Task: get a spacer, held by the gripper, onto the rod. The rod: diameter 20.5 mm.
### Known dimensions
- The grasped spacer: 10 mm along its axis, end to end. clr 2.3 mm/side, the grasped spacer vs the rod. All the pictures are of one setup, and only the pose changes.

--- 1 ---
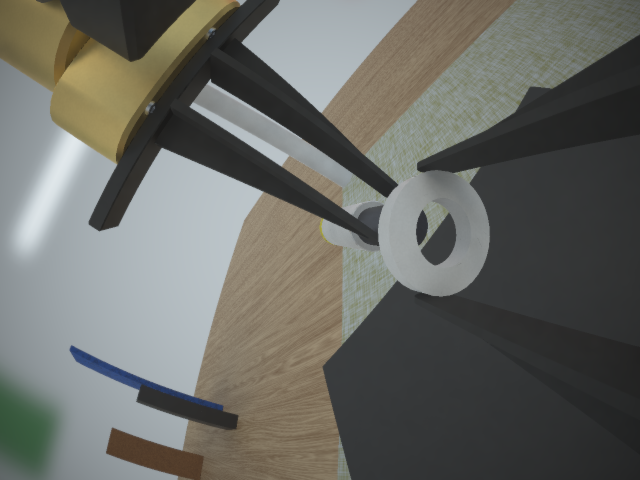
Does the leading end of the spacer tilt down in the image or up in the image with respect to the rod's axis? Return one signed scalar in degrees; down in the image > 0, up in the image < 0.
3

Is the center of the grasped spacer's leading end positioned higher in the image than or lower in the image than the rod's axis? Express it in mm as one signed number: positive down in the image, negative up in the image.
3.3

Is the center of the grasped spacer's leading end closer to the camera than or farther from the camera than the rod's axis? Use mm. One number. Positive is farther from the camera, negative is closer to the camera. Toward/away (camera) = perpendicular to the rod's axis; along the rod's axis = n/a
3.8

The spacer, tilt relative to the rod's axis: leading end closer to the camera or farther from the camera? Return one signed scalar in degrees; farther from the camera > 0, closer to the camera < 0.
0
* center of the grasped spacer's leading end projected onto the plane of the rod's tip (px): (415, 233)

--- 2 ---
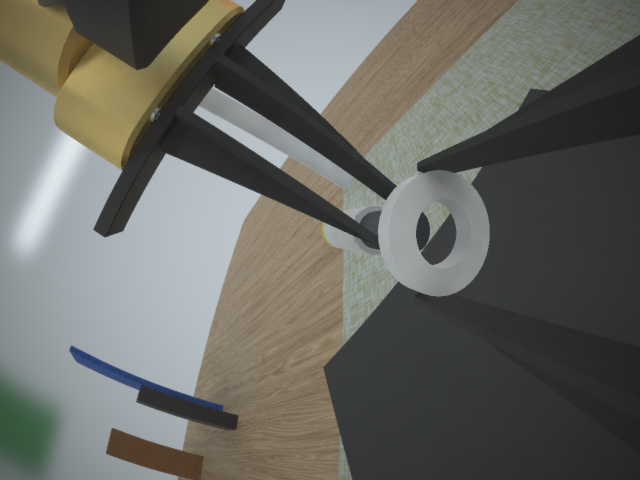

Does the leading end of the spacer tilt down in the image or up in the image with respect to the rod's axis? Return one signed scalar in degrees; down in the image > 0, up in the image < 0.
0

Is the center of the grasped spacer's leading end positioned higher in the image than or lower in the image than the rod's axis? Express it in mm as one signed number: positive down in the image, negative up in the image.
0.9

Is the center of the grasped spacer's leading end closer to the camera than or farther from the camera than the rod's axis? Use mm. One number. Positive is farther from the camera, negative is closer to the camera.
1.9

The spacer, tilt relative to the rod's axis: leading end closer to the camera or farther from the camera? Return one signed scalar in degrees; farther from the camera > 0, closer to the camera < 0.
0
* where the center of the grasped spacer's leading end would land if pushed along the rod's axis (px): (414, 232)

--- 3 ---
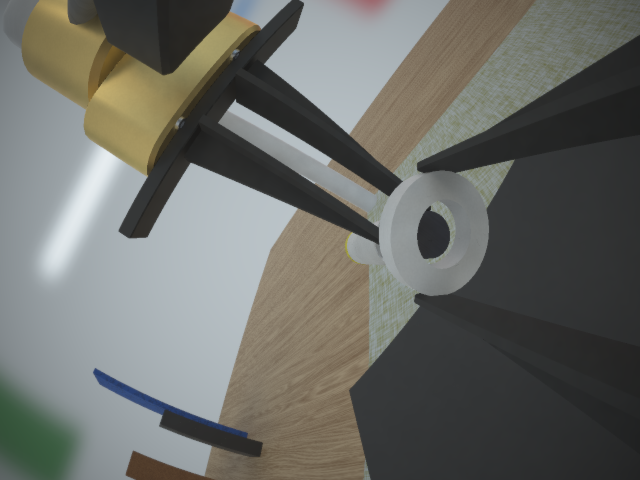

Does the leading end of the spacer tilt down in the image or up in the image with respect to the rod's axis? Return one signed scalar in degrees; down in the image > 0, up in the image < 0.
-11

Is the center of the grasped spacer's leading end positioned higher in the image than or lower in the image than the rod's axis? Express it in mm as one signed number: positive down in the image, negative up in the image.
-0.9

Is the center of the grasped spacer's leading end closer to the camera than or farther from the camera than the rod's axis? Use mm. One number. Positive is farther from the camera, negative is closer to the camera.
-4.9

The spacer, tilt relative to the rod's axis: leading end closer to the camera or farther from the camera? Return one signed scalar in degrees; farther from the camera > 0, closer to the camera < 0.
-5
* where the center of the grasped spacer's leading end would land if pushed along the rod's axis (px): (419, 234)

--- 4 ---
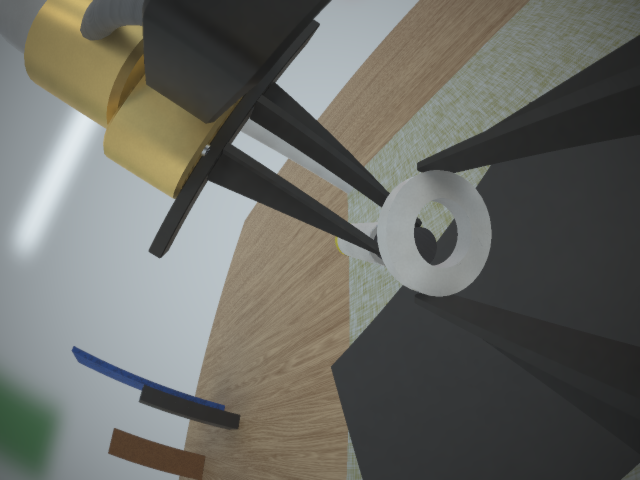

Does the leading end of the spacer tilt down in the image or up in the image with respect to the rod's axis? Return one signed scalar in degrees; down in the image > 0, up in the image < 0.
1

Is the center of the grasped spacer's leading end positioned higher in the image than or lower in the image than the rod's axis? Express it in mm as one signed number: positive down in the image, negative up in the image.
-6.5

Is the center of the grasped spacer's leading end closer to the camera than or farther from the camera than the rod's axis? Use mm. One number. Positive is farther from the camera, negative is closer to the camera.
-13.8

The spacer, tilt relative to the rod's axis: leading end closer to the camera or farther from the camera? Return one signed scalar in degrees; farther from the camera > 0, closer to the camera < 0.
4
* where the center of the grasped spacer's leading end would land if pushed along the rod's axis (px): (396, 232)

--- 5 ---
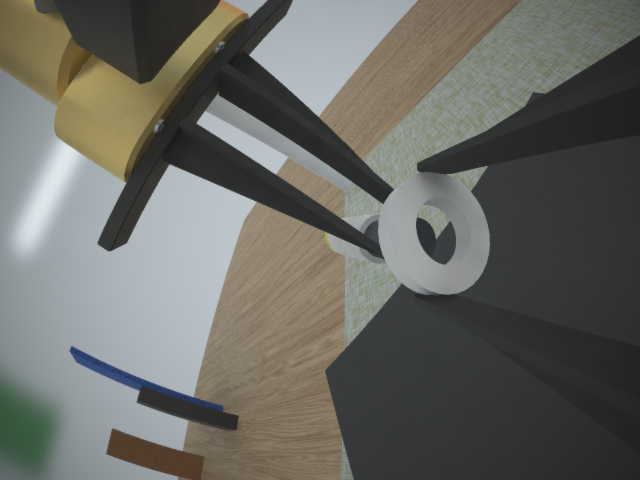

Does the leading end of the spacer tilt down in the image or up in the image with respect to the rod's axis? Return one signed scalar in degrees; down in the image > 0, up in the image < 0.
14

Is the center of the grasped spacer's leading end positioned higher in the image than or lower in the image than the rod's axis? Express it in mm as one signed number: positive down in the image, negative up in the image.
-2.6

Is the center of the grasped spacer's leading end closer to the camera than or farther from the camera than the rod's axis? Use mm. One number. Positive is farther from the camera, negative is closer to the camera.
-0.6

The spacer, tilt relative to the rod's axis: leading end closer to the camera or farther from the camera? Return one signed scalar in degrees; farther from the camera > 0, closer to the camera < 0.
0
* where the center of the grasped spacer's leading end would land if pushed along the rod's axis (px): (415, 235)

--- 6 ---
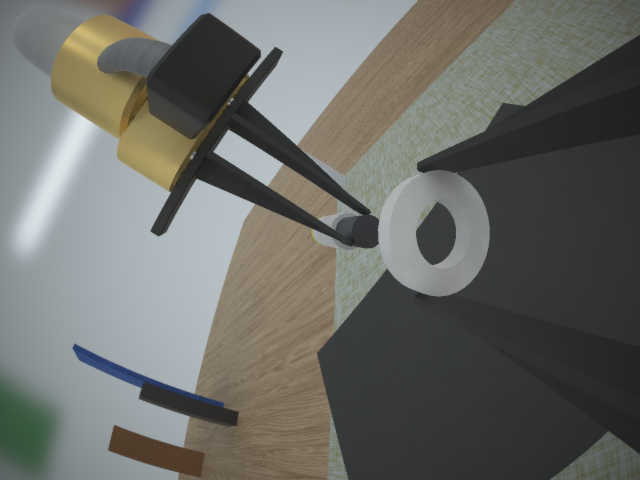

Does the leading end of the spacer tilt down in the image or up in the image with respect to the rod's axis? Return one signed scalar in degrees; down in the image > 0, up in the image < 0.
0

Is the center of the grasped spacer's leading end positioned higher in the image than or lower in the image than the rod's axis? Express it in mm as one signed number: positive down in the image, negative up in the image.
0.0

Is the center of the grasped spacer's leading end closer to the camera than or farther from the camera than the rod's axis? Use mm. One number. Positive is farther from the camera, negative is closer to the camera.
0.0

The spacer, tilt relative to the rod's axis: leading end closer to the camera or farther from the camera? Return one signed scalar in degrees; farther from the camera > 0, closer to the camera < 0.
0
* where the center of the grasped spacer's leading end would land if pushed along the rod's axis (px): (368, 231)

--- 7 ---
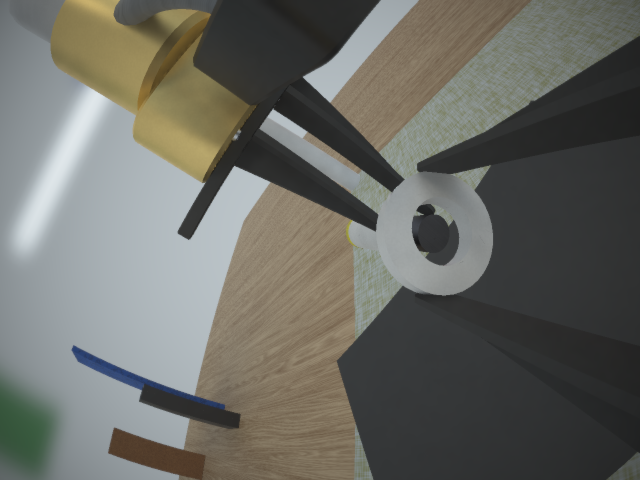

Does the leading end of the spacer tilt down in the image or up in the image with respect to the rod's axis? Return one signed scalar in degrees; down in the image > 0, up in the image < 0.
11

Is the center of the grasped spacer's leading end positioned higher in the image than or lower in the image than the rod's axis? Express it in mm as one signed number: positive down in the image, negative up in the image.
0.8

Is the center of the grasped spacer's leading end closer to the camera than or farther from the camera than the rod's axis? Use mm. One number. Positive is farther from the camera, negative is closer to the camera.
-24.6

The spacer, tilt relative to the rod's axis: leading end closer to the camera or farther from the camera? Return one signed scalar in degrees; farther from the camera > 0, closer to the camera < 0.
7
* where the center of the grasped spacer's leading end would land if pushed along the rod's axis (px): (393, 234)

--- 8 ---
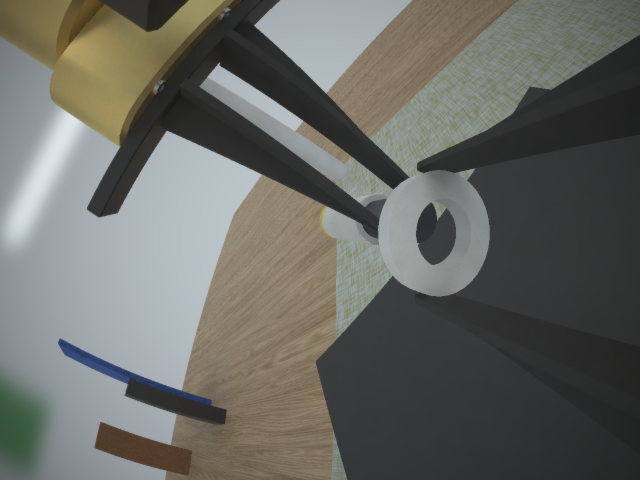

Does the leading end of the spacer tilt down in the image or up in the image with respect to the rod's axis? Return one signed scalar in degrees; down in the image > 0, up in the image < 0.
1

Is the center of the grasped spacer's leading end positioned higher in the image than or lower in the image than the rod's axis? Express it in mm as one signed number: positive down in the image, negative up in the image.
5.8

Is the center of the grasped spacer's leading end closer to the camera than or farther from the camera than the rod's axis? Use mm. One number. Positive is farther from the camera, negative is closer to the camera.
0.2

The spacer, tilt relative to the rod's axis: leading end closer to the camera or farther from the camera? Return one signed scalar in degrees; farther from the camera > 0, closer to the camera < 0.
2
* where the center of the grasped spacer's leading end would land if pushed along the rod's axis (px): (417, 232)
